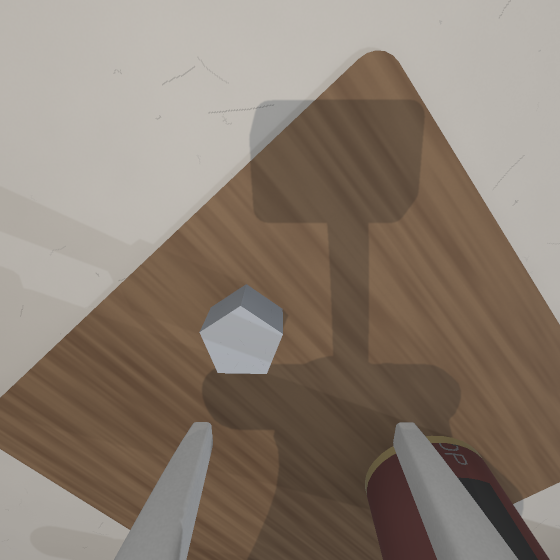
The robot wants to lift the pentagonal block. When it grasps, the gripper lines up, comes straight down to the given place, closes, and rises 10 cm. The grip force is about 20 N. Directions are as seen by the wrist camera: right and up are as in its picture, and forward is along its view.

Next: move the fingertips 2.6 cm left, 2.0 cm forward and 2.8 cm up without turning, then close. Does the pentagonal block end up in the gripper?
Yes

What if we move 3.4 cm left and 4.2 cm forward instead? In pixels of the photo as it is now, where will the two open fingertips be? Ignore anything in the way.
(163, 394) and (299, 394)
